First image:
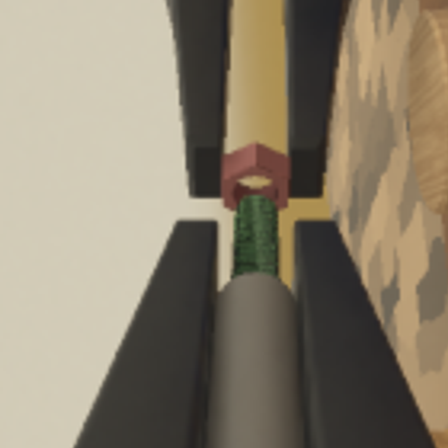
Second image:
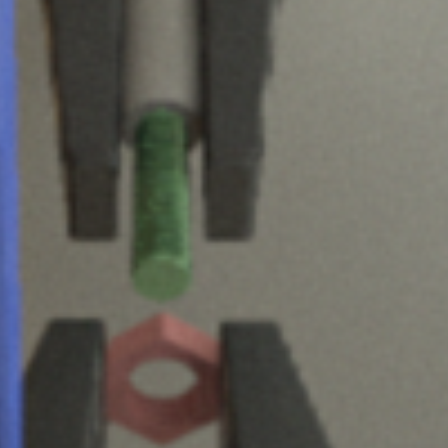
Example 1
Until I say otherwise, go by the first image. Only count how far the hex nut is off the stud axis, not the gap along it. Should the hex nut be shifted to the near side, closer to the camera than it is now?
Yes
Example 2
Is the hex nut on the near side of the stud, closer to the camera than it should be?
No
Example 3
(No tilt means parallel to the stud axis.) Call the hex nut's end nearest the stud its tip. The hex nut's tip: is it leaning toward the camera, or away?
away
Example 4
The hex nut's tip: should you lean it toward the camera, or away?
toward
